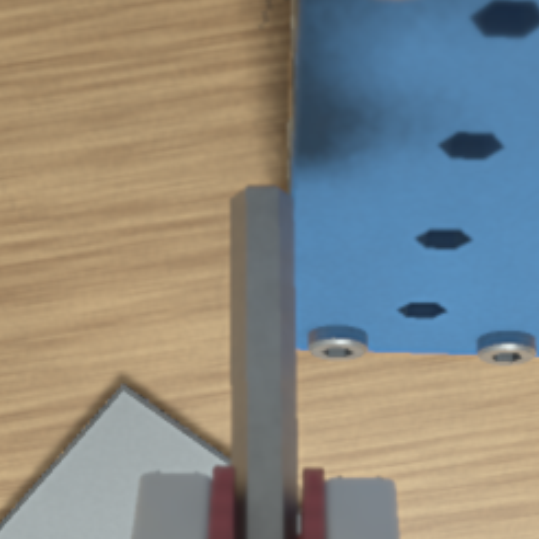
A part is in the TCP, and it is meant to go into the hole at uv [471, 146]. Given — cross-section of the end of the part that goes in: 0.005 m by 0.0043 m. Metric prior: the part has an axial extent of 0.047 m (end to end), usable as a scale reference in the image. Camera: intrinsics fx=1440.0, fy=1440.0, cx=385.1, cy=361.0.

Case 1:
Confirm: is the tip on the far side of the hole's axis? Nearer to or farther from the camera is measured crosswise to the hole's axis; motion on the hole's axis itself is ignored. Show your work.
Tip at [261, 195], hole at [471, 146]
Gap along the axis ≈ 2.5 mm
Pushed straight in, it lands at [262, 166]
Its miss has a component of 22.7 px away from the camera
Scale that way ≈ 5.81 px/mm
Offset = 22.7 / 5.81 = 3.9 mm
Final answer: Yes
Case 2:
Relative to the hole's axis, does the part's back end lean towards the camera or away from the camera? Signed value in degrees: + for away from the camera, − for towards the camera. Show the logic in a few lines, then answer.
Tip at [261, 195]
20 mm back along its center line: [264, 442]
If it were straight, that would be at [253, 441]
The difference has a component of 1.8 px away from the camera
At about 3.67 px/mm, that's 1.8 / 3.67 = 0.5 mm
Its back end leans asin(0.5 / 20) = 1° that way, so its tip points towards the camera
Final answer: 1
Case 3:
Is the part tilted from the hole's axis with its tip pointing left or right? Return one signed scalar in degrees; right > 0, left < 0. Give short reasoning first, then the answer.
Tip at [261, 195]
20 mm back along its center line: [264, 442]
If it were straight, that would be at [253, 441]
The difference has a component of 10.3 px right
At about 13.47 px/mm, that's 10.3 / 13.47 = 0.8 mm
Its back end leans asin(0.8 / 20) = 2° that way, so its tip points left
Final answer: -2
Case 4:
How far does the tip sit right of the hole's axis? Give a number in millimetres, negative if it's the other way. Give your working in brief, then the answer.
Tip at [261, 195], hole at [471, 146]
Gap along the axis ≈ 2.5 mm
Pushed straight in, it lands at [262, 166]
Its miss has a component of 208.0 px left
Scale that way ≈ 12.83 px/mm
Offset = 208.0 / 12.83 = 16.2 mm
Final answer: -16.2
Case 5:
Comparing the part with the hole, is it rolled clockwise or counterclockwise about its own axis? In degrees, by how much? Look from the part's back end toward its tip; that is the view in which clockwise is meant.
0°
